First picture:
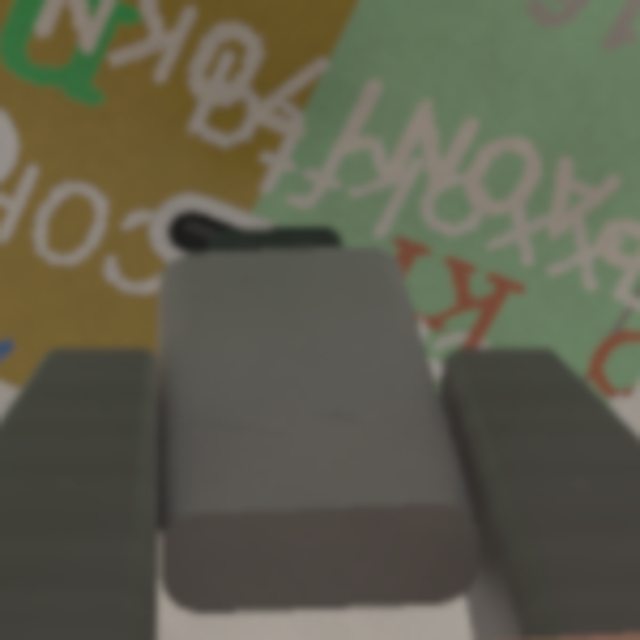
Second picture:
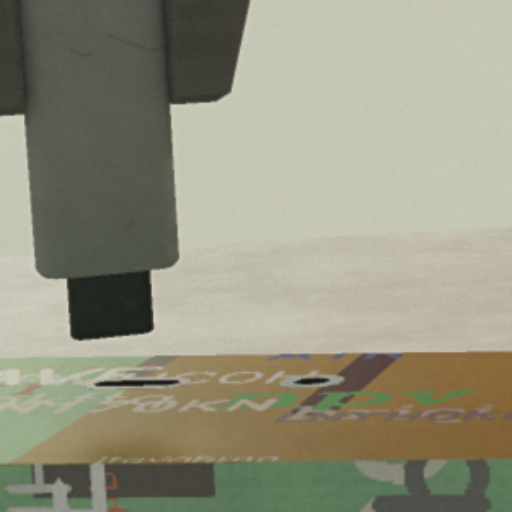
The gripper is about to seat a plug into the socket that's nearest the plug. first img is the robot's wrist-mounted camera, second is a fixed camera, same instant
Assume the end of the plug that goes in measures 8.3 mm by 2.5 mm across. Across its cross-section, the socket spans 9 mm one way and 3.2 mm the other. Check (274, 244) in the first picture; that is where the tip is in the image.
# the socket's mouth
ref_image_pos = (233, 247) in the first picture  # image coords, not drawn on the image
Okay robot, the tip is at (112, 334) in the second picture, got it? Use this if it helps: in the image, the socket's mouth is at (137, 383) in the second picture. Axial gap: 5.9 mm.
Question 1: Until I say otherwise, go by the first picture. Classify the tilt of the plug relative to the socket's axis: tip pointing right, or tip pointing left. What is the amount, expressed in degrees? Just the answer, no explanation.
Left, 1 degree
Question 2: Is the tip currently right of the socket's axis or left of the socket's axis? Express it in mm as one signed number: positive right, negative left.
3
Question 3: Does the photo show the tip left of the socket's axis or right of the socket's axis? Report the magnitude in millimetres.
Right, 3 mm
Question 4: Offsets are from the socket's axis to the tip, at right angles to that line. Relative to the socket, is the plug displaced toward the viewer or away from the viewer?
Toward the viewer
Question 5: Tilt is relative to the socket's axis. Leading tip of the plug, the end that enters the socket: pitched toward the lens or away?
Away
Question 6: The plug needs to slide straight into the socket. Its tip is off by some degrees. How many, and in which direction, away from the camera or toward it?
7 degrees, away from the camera.
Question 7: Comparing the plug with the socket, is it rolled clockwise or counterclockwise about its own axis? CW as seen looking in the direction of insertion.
Counterclockwise
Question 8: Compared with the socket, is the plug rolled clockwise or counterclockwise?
Counterclockwise
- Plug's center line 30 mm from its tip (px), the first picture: (306, 470)
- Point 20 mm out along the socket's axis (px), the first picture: (239, 415)
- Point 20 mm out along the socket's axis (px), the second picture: (125, 192)
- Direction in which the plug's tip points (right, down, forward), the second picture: [0.00, 0.97, 0.24]
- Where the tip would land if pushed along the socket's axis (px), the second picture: (116, 391)
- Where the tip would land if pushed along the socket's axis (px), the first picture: (271, 201)
